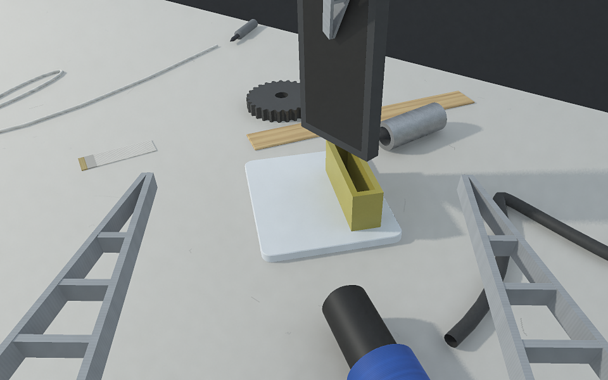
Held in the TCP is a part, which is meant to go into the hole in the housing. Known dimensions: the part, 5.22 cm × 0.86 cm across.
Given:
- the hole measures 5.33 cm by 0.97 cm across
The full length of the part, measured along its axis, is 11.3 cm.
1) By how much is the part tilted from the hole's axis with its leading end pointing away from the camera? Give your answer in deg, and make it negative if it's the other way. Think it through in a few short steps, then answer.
If it were straight, the part would be seen about 59° from end-on
It's seen about 59° from end-on
Its top leans 59 - 59 = 0°
So: 0

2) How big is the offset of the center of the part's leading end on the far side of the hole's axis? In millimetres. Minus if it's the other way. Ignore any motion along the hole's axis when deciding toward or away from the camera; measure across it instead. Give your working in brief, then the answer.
Leading end at (337, 141), hole at (352, 163)
Gap along the axis ≈ 10.9 mm
Pushed straight in, it lands at (337, 157)
Its miss has a component of 5.1 px farther from the camera
Scale that way ≈ 0.97 px/mm
Offset = 5.1 / 0.97 = 5.3 mm
So: 5.3

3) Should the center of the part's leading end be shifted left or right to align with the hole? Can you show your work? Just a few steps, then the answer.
Leading end at (337, 141), hole at (352, 163)
Gap along the axis ≈ 10.9 mm
Pushed straight in, it lands at (337, 157)
Its miss has a component of 15.1 px left
Scale that way ≈ 1.77 px/mm
Offset = 15.1 / 1.77 = 8.5 mm
So: right

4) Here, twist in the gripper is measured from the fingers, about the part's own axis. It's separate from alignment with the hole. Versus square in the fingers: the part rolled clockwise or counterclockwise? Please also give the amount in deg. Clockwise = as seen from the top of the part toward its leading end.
counterclockwise, 7 degrees

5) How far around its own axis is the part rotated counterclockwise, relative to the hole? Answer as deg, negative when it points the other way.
30

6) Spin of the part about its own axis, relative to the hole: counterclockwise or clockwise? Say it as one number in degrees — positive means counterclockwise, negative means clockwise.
30

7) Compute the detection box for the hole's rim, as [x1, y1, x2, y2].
[332, 138, 375, 192]

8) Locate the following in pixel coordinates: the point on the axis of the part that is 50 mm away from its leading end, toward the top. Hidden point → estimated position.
(339, 55)

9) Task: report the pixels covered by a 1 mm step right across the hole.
1.8

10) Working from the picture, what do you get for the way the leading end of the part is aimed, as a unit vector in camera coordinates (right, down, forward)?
[0.03, 0.80, 0.60]

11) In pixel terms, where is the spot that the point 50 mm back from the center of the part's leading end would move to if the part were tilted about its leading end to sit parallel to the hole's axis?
(339, 54)
